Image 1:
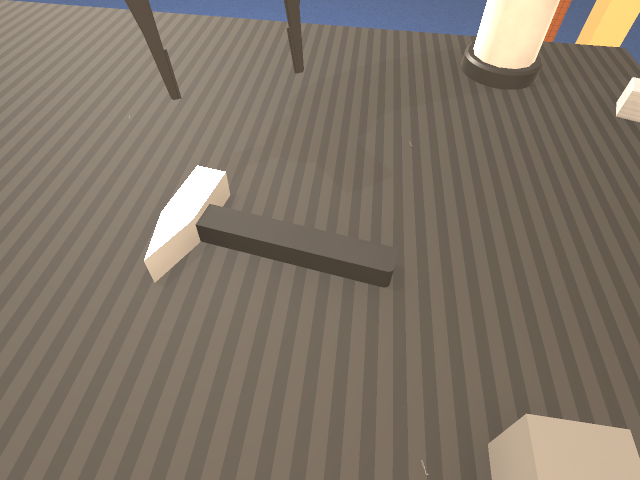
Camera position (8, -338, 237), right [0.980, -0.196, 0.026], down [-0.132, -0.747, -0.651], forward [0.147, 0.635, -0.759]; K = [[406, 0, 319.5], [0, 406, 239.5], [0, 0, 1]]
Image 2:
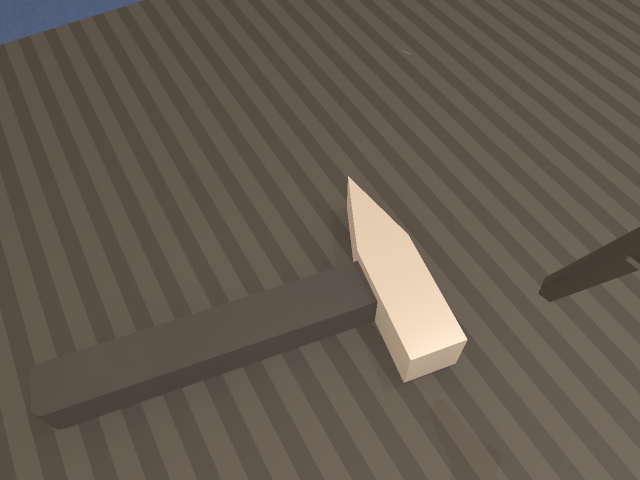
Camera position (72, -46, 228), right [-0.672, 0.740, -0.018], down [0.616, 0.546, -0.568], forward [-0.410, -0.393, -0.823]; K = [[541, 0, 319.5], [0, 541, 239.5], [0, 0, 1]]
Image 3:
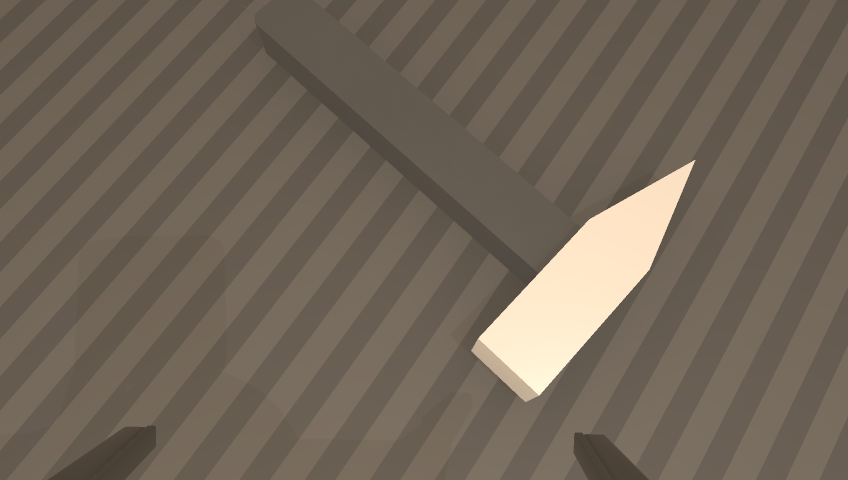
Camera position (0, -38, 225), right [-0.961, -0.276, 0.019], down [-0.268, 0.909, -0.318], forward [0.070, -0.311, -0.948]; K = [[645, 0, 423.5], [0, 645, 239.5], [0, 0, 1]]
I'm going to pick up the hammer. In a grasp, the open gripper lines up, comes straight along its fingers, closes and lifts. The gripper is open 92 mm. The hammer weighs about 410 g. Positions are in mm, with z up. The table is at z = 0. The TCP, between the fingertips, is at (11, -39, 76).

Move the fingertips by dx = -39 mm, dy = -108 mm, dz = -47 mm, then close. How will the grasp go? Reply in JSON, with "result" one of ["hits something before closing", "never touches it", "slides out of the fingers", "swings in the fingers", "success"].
{"result": "never touches it"}

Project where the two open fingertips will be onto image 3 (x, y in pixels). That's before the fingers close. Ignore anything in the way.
(447, 150) and (719, 156)

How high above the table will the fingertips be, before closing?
29 mm

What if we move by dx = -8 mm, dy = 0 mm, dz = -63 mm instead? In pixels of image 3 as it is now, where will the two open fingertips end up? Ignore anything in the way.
(254, 448) and (549, 453)

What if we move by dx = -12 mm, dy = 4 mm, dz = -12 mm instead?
(216, 470) and (608, 477)

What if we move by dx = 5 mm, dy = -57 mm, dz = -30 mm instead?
(257, 237) and (570, 244)

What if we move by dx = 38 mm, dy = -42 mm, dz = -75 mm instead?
(184, 291) and (443, 297)

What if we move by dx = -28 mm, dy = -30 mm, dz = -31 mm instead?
(334, 359) and (664, 365)

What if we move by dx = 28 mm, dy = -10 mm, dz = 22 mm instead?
(0, 338) and (471, 347)
